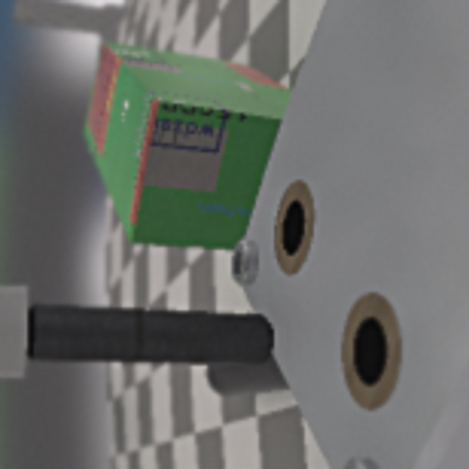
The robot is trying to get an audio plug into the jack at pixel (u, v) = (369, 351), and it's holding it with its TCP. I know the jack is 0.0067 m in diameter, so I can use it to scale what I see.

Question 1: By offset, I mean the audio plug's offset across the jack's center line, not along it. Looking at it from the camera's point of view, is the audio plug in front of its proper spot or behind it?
behind

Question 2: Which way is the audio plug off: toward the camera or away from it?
Away from the camera, 25 mm.

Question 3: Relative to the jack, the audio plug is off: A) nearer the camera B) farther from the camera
B

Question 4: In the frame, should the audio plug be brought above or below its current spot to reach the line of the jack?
Below

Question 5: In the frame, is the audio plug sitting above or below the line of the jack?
Above

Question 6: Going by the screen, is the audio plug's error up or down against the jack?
The error is up on the screen.
